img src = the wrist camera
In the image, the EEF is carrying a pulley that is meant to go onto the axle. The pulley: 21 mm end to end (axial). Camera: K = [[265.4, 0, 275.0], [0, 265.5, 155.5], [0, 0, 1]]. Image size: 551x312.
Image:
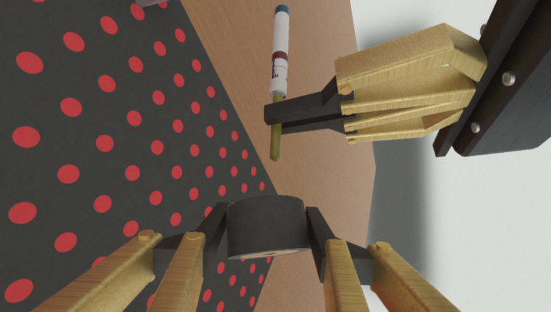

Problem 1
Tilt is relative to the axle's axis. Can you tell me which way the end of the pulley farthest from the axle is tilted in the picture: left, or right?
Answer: Right
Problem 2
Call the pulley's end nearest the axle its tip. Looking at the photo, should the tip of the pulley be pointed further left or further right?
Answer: It should be pointed further right.
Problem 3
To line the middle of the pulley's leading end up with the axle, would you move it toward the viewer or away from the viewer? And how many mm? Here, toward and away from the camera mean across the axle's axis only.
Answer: toward, 1.5 mm
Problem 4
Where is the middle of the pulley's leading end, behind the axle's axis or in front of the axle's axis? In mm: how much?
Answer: behind, 1.5 mm
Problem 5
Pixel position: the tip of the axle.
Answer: (274, 160)
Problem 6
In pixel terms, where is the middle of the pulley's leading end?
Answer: (265, 205)
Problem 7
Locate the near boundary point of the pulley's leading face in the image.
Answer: (265, 195)
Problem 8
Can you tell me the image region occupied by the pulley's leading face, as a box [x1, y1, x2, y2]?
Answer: [226, 194, 303, 214]
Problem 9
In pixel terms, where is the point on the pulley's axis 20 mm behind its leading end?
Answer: (269, 252)
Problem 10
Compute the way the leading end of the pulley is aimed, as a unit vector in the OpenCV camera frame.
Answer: [-0.11, -0.91, 0.41]
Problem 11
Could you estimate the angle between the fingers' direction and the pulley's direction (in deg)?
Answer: 56°
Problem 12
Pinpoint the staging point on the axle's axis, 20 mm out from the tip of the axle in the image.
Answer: (272, 200)
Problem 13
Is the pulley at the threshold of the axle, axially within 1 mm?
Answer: no
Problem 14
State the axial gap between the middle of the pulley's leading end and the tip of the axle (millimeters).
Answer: 22.1 mm
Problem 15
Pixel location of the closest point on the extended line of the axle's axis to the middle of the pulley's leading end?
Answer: (272, 205)
